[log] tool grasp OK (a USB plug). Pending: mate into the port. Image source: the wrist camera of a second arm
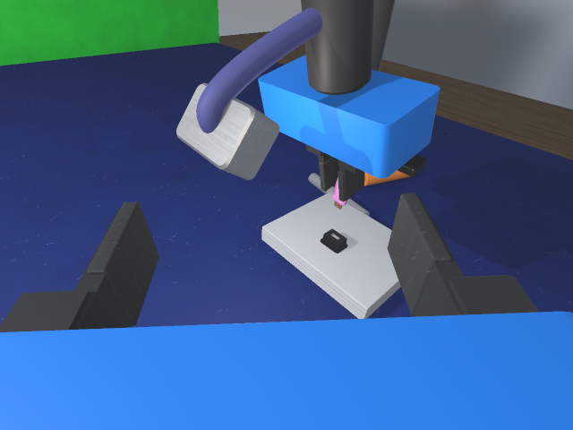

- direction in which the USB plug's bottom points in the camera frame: [-0.12, 0.76, 0.64]
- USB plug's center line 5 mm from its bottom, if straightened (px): (338, 202)

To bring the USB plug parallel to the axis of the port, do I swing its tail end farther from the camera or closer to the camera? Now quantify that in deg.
Hard to tell from this view: probably between 22 deg closer and 14 deg farther. I'd look again from closer, or from another side.

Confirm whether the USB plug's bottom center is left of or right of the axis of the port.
left

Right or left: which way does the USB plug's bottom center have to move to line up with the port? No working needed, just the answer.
right
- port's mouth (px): (335, 236)
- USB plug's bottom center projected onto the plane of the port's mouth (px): (331, 238)
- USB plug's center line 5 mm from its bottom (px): (338, 202)
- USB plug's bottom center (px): (337, 207)

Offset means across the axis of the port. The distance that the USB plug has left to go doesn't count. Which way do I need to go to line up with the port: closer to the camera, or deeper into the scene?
Deeper into the scene.

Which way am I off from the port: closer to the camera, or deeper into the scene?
Closer to the camera.

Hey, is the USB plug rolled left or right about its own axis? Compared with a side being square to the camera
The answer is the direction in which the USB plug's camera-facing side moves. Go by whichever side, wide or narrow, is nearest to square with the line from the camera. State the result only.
left

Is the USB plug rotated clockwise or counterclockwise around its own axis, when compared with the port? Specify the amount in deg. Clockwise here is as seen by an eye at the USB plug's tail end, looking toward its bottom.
Unclear from this view: probably between 12 deg clockwise and 31 deg counterclockwise. A closer look or another angle would help.

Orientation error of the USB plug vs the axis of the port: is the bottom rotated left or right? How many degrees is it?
Can't tell exactly from this view: somewhere between 26 deg left and 6 deg right. A closer look or another angle would help.
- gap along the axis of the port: 37.3 mm
